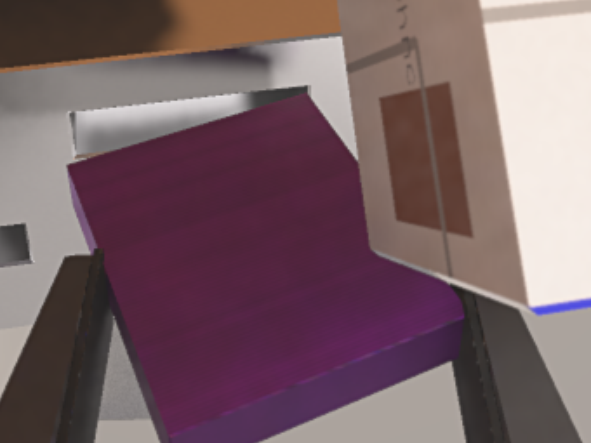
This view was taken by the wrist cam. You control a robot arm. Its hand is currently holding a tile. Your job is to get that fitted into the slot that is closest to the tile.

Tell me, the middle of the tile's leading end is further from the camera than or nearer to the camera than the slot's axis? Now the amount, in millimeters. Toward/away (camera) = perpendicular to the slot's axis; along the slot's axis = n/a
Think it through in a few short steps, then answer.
Leading end at (192, 146), slot at (192, 122)
Gap along the axis ≈ 10.2 mm
Pushed straight in, it lands at (185, 94)
Its miss has a component of 28.7 px nearer to the camera
Scale that way ≈ 5.71 px/mm
Offset = 28.7 / 5.71 = 5.0 mm
So: 5.0 mm nearer
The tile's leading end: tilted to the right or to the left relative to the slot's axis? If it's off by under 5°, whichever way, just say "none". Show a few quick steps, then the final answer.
Leading end at (192, 146)
30 mm back along its center line: (296, 336)
If it were straight, that would be at (222, 355)
The difference has a component of 76.1 px to the right
At about 10.11 px/mm, that's 76.1 / 10.11 = 7.5 mm
Its rear end leans asin(7.5 / 30) = 14° that way, so its leading end points to the left
So: left
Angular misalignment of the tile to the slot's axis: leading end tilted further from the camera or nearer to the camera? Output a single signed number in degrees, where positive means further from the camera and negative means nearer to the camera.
-1
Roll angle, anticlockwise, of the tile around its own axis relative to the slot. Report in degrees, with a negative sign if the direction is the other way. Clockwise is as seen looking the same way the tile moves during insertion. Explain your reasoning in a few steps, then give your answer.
Across its leading end, its midline runs from (69, 184) to (306, 111)
Matched to the slot, that would run from (69, 184) to (306, 111)
So it's rolled about 0°
So: 0
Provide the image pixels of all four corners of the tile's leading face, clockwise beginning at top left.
(65, 163), (306, 91), (305, 131), (72, 204)
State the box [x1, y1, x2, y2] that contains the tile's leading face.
[65, 91, 306, 204]
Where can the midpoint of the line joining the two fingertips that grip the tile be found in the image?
(278, 284)
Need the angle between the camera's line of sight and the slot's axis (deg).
41
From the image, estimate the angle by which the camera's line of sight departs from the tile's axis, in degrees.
46
